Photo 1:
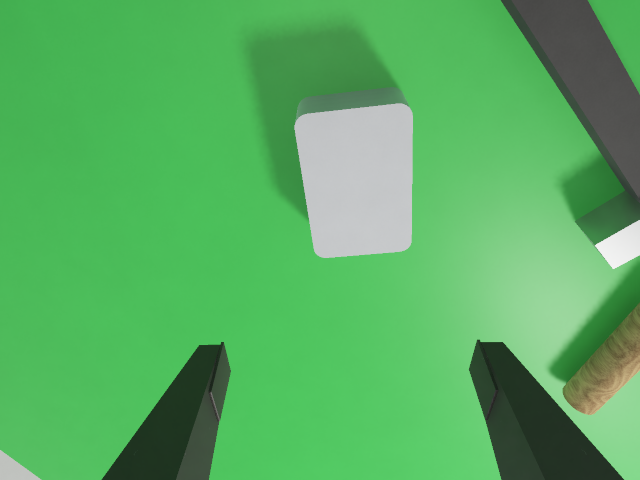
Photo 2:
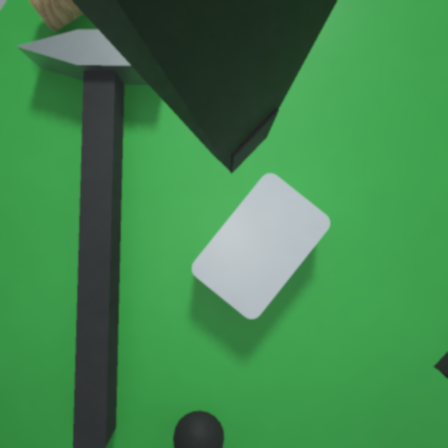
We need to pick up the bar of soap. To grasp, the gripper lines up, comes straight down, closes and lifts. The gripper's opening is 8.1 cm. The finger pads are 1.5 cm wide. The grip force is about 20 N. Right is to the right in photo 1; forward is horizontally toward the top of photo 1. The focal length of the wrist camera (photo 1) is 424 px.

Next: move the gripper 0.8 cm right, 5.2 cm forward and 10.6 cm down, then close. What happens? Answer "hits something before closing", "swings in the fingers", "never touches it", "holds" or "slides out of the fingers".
holds

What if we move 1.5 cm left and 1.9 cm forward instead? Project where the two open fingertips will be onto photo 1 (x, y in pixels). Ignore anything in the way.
[172, 316] and [437, 313]

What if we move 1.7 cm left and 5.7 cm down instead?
[214, 252] and [398, 249]
